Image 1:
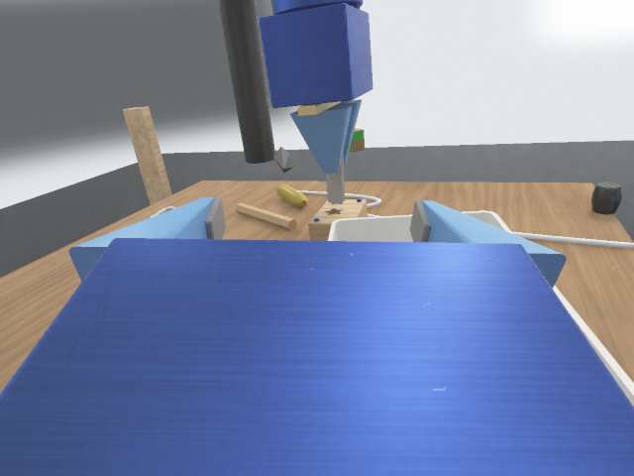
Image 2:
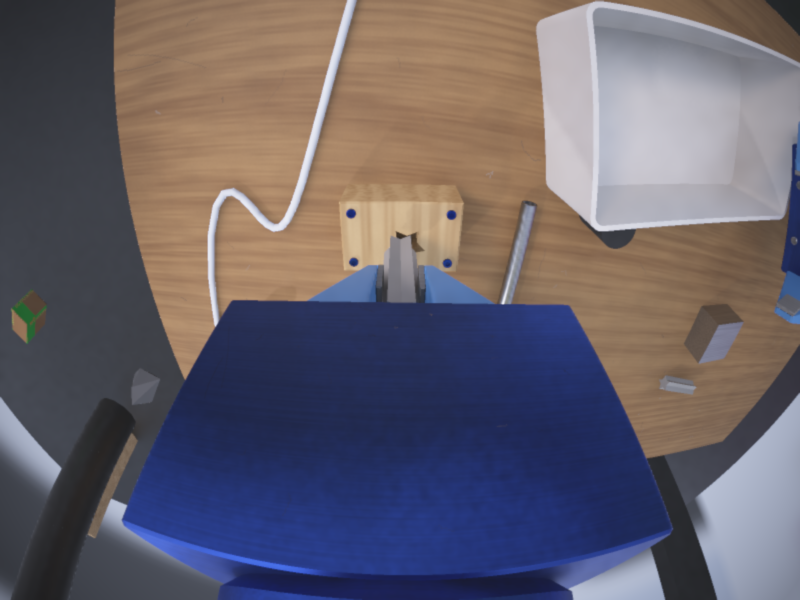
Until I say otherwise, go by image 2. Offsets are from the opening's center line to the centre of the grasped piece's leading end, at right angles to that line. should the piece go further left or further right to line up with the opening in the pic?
further right

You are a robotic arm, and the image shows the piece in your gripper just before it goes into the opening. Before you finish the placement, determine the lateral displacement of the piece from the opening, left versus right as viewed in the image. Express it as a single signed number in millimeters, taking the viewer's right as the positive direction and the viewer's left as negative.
-3 mm

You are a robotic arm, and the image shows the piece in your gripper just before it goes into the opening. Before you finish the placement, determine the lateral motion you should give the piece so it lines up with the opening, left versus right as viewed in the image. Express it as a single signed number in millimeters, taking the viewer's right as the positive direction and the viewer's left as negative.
+3 mm

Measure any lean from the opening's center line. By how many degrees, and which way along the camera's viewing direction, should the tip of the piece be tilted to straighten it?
2° toward the camera

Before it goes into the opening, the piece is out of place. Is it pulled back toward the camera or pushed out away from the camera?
Pulled back
